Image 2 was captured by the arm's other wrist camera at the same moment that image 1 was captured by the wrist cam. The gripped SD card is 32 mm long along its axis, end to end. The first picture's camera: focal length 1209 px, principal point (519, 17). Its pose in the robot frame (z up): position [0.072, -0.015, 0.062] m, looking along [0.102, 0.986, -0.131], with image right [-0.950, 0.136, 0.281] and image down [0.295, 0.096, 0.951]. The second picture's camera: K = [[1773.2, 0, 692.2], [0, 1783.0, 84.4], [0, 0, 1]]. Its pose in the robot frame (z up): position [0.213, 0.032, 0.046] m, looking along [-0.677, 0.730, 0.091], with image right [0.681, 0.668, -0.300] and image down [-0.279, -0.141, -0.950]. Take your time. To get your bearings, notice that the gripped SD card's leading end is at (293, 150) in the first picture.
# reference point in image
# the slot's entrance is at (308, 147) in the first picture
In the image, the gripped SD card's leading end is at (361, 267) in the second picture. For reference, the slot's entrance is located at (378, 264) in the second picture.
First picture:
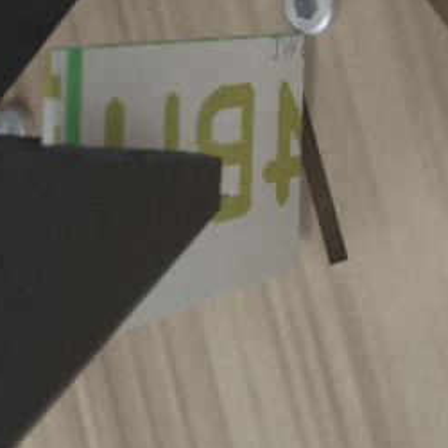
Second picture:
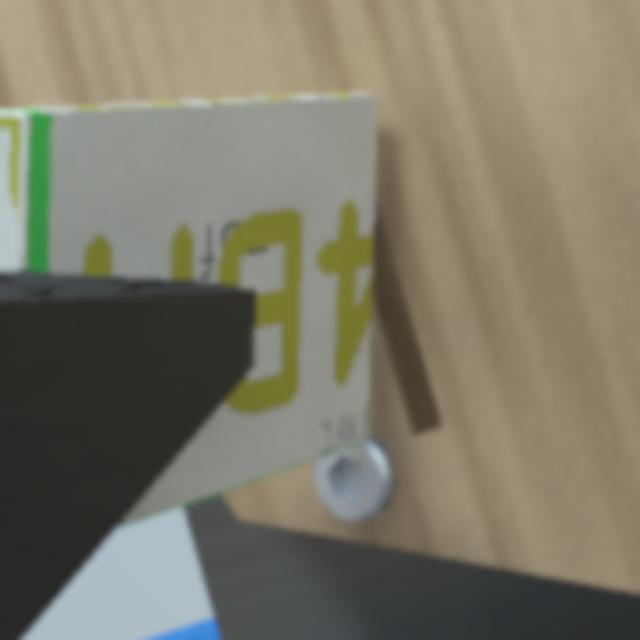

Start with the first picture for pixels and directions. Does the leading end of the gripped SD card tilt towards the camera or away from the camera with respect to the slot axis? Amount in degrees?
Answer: Away, 5 degrees

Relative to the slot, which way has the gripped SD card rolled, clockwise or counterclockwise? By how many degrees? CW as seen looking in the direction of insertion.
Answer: Clockwise, 21 degrees

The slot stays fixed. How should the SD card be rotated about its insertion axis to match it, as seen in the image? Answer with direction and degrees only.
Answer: counterclockwise 21 degrees
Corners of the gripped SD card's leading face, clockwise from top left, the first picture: (288, 32), (305, 34), (298, 268), (281, 265)
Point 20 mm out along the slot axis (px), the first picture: (161, 174)
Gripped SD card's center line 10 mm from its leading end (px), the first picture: (230, 163)
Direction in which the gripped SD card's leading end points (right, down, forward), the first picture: [0.42, -0.02, 0.91]
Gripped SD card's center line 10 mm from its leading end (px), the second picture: (269, 285)
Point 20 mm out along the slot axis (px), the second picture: (210, 302)
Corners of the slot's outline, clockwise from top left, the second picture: (315, 104), (345, 93), (444, 428), (413, 437)
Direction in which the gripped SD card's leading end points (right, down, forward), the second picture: [0.42, -0.02, 0.91]
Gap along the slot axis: 2.4 mm
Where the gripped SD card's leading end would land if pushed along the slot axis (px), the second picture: (378, 263)
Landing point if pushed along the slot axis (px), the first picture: (308, 148)
